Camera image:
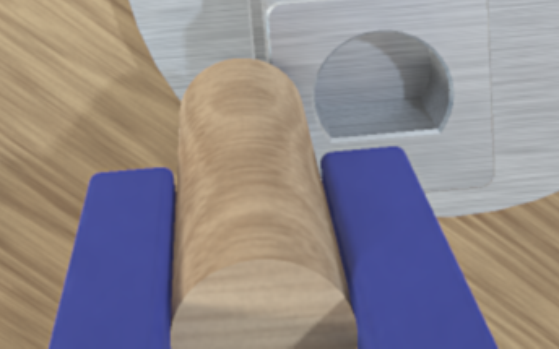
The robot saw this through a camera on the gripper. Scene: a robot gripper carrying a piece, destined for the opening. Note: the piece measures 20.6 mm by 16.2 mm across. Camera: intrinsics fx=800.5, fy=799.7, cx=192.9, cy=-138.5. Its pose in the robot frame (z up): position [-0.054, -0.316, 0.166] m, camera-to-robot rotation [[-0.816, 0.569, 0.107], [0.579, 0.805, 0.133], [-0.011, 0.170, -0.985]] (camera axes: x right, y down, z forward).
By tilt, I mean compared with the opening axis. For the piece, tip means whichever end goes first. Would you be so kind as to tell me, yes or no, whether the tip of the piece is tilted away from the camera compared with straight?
No

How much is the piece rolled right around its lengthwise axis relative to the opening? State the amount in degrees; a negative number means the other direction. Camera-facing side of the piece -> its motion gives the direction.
0

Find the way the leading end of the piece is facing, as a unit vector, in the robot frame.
[-0.03, -0.05, -1.00]

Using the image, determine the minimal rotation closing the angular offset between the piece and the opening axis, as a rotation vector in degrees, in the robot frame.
[3, -2, 0]

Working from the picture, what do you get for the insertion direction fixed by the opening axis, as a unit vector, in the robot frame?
[0.00, 0.00, -1.00]

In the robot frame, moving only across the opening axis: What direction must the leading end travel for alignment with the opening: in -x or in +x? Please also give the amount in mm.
-x, 21 mm

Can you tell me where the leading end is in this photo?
(241, 114)

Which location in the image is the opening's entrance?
(382, 97)

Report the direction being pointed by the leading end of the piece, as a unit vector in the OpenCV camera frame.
[0.01, -0.22, 0.97]

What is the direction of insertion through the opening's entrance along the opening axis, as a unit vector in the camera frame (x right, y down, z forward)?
[0.01, -0.17, 0.99]

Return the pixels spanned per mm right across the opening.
6.0

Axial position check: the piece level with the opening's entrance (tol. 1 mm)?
Yes

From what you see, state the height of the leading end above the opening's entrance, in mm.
0 mm

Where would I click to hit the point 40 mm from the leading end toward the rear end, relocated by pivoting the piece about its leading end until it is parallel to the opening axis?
(258, 278)

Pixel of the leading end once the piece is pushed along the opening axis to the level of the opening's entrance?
(241, 113)
